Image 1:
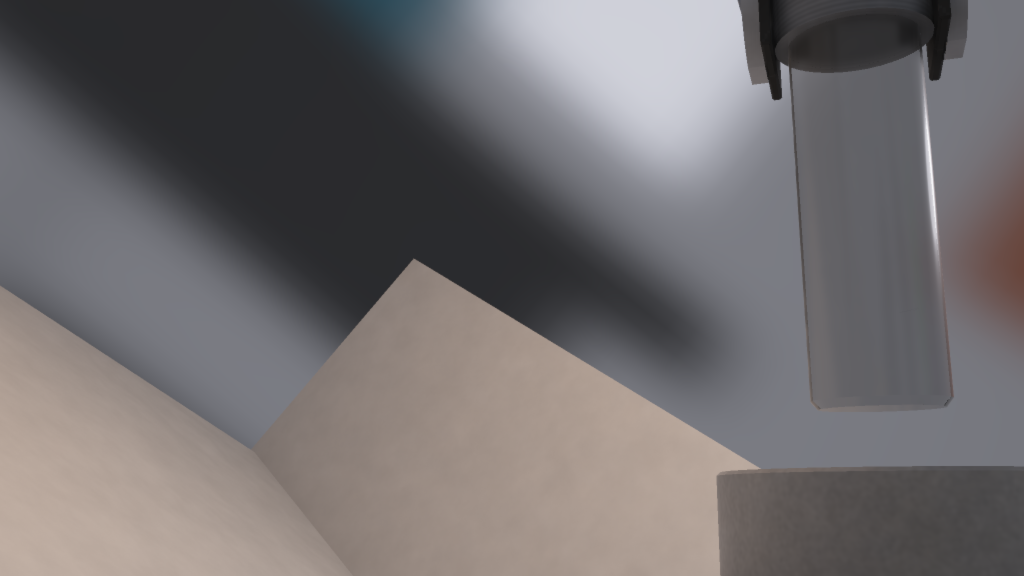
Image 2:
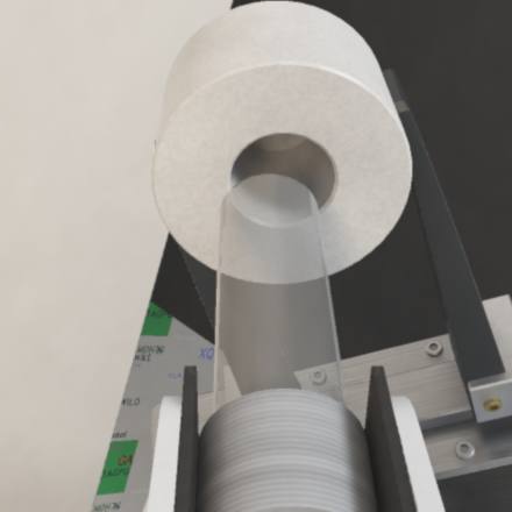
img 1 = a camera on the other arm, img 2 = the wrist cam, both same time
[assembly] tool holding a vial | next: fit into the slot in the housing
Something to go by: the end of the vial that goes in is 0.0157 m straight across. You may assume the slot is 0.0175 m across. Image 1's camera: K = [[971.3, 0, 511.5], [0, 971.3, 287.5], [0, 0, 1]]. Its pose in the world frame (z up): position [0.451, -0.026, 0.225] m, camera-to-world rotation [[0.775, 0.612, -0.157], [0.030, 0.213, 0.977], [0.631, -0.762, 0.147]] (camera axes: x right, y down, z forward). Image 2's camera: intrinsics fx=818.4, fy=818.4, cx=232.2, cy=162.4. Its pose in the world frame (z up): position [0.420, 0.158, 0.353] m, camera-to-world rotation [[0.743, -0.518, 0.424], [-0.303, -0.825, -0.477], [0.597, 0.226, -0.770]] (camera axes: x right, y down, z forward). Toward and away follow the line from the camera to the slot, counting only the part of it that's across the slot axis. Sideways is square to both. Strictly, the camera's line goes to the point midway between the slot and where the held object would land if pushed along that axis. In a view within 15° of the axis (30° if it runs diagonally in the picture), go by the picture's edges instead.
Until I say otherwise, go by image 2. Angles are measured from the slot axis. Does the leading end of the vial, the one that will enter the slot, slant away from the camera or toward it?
toward

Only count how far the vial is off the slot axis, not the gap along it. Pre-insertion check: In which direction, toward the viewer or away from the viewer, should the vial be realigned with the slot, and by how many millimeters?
Toward the viewer, 1 mm

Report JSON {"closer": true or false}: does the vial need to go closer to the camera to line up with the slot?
{"closer": true}

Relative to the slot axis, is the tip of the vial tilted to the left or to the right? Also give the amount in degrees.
0°
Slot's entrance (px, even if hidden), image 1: (909, 472)
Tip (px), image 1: (881, 408)
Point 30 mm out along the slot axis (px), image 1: (889, 221)
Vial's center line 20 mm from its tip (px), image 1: (868, 241)
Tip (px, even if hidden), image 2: (268, 211)
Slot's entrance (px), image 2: (282, 181)
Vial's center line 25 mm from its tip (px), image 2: (274, 321)
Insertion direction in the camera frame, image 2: [0.00, -0.50, 0.87]
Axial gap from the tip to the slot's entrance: 7 mm
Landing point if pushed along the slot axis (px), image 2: (266, 187)
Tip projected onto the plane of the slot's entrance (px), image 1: (885, 472)
